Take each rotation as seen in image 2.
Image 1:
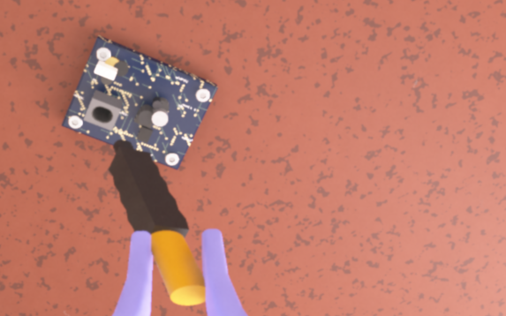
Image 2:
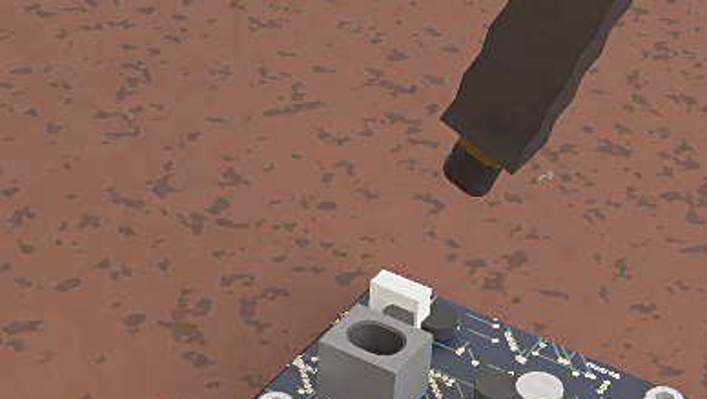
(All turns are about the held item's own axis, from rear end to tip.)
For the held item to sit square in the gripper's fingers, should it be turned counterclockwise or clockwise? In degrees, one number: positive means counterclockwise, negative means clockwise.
28
